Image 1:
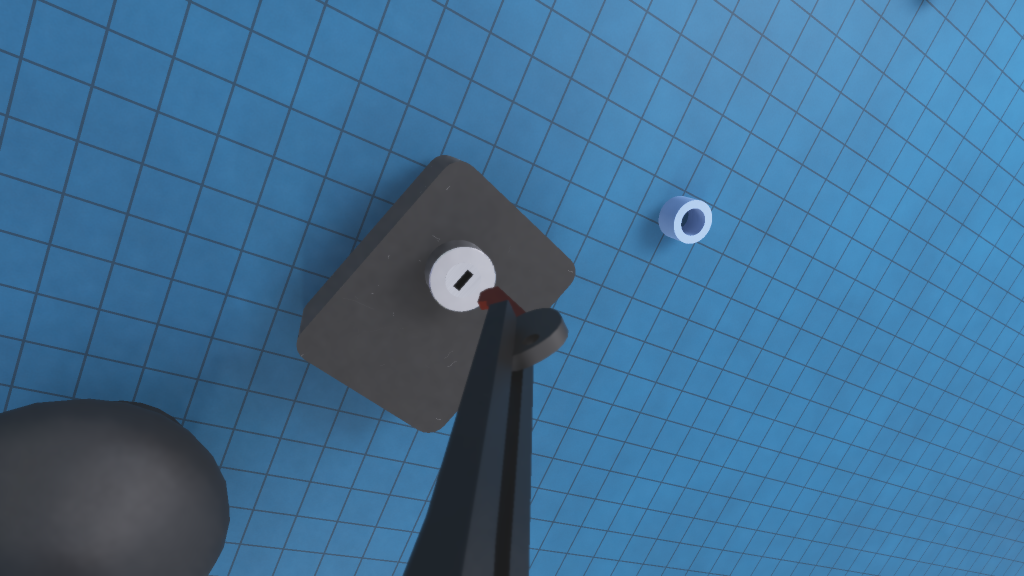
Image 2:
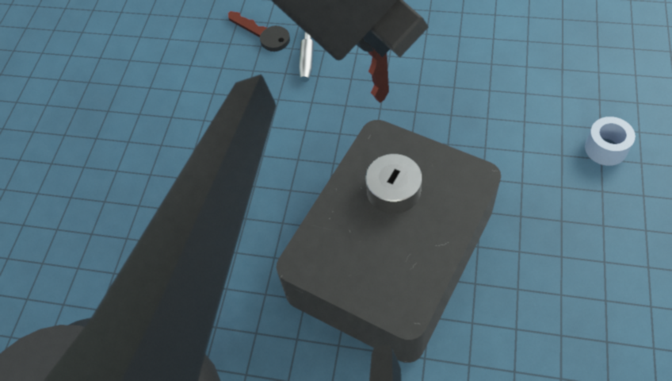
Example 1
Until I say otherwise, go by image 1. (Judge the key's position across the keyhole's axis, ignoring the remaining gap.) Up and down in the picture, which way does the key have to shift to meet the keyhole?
Down
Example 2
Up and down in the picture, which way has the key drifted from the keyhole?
Up
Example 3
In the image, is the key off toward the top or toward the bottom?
Top
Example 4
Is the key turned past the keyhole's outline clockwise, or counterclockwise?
clockwise
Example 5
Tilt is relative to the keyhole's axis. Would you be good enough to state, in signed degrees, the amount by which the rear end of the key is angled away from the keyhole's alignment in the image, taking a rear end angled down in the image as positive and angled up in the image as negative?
-4°
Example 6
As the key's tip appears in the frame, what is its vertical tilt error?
Tip tilted down
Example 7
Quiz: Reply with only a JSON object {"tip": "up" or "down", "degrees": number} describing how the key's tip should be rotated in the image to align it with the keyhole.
{"tip": "up", "degrees": 4}
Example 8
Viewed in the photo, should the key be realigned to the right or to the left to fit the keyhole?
Right
